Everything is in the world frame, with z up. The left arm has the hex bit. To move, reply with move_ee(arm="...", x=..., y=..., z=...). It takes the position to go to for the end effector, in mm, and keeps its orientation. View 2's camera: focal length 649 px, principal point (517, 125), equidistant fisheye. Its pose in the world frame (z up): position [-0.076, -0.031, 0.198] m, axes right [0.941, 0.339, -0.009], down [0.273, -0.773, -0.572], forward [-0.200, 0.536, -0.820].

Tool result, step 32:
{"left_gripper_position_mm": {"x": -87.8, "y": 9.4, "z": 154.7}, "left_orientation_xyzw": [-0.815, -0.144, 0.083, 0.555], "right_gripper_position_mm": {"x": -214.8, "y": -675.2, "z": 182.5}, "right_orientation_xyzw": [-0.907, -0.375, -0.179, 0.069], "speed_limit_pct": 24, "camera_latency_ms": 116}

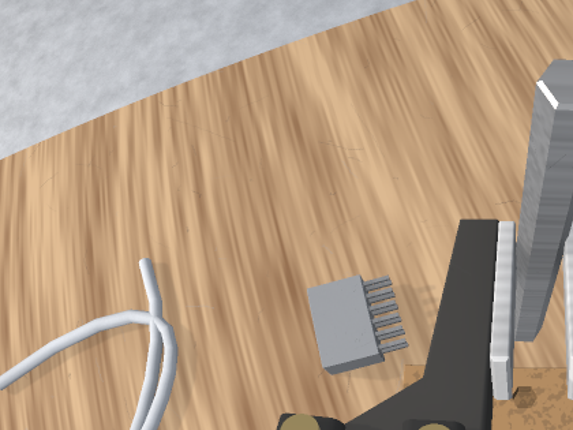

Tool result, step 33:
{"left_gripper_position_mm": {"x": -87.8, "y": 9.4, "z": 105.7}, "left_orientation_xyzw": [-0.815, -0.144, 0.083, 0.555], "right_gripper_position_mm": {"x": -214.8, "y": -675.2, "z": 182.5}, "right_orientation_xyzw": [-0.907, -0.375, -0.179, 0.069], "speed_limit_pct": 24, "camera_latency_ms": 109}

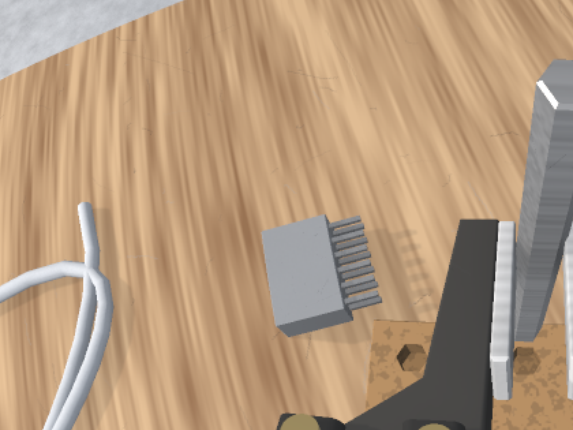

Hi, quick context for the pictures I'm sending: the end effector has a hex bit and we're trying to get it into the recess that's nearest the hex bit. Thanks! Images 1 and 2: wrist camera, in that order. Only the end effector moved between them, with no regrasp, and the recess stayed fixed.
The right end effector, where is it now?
{"x": -214.8, "y": -675.2, "z": 182.5}
